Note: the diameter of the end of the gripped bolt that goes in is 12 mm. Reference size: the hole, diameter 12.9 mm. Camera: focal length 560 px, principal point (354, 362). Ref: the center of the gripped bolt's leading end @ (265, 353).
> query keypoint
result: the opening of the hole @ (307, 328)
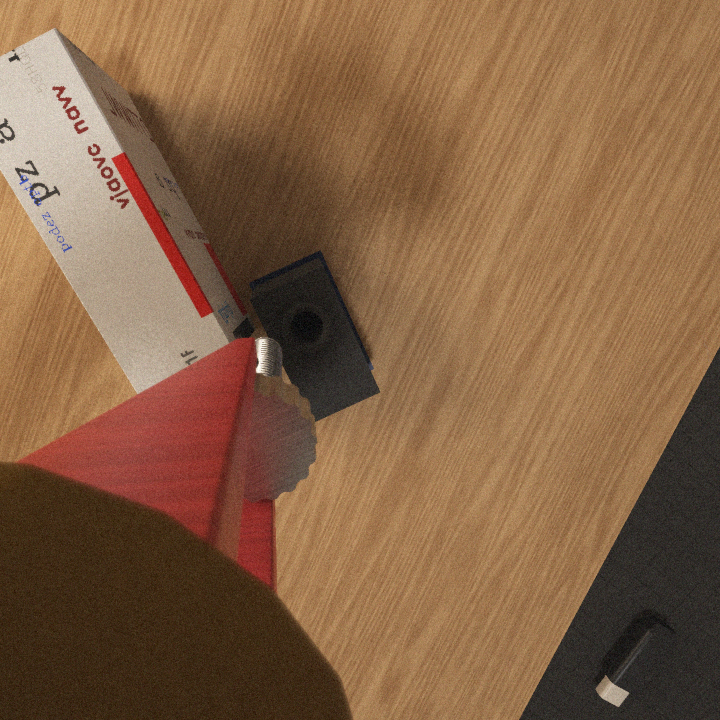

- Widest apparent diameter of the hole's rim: 33 px
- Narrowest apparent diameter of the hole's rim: 32 px
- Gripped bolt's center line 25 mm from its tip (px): (262, 381)
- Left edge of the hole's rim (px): (290, 328)
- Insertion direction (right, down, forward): [-0.11, -0.26, 0.96]
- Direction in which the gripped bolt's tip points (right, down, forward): [-0.11, -0.35, 0.93]
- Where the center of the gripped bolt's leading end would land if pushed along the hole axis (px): (268, 333)
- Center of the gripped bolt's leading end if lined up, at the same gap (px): (309, 346)
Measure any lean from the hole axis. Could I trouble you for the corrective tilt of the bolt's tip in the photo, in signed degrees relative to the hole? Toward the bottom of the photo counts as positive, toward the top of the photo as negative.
+6°
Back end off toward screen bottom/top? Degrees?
Toward screen bottom, 6°
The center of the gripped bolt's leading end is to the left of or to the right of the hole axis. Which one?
Left
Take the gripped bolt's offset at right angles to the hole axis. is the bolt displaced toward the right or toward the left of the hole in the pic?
toward the left
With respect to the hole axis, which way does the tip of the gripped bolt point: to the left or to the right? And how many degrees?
0 degrees
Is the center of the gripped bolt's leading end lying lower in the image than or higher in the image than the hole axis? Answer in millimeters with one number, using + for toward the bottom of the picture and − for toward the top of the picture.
1.8
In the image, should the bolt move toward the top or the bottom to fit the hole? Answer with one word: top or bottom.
top
